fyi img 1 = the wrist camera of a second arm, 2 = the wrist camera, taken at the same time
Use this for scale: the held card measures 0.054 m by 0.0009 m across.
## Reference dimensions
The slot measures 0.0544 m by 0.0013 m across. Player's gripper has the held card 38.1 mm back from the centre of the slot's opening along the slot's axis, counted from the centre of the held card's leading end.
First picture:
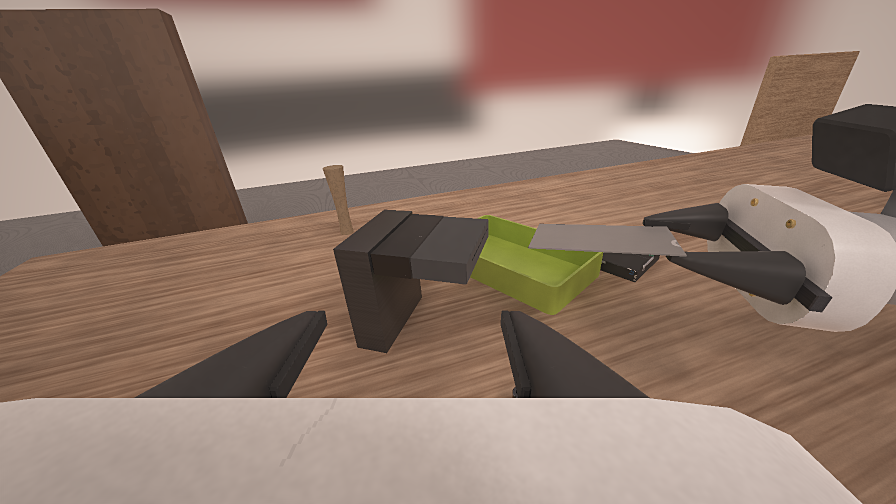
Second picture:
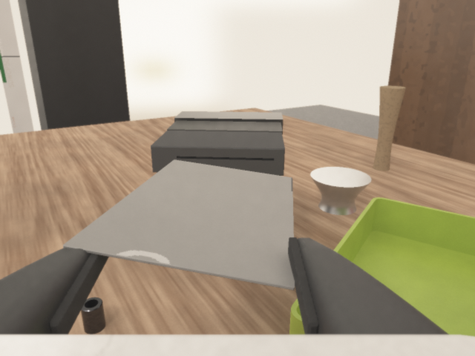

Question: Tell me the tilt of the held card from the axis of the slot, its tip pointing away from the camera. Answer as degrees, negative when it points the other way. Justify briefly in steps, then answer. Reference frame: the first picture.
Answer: If it were straight, the held card would be seen about 88° from end-on
It's seen about 82° from end-on
Its tail end leans 88 - 82 = 6° towards the camera, so its tip points away from the camera
So: 6
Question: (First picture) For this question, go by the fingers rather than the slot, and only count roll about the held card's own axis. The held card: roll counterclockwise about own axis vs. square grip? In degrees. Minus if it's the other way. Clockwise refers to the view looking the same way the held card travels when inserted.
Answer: -7
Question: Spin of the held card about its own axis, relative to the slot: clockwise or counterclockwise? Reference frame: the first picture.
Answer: Clockwise
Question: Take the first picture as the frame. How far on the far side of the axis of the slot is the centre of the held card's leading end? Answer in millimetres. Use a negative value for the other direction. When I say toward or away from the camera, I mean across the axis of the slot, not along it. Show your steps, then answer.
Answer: The first picture: tip at [534, 234], slot at [480, 243]
The second picture: tip at [232, 169], slot at [225, 158]
Let g be the gap along the axis, d the offset away from the first picture's camera, and s the offset downward in the first picture
s ≈ -9.4 mm
In the first picture it looks 38.0 mm out along the axis: 0.98 g + 0.19 d = 38.0
In the second picture it looks 4.6 mm across the axis (right is positive): 0.99 d - 0.14 s = 4.6
Solving: g = 38.1 mm, d = 3.3 mm
So: 3.3
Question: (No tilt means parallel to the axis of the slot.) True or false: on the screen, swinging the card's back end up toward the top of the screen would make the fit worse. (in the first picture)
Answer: True
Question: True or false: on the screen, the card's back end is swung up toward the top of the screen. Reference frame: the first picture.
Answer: True
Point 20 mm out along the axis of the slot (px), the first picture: [507, 245]
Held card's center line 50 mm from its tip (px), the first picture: [611, 237]
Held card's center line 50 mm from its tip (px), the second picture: [208, 209]
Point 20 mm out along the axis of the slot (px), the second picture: [221, 170]
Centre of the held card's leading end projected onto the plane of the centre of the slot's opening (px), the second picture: [237, 146]
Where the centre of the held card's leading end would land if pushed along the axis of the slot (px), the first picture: [482, 231]
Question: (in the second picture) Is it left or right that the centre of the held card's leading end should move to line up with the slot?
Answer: Left
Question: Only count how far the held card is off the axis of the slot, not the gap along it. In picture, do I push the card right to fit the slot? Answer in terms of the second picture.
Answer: No
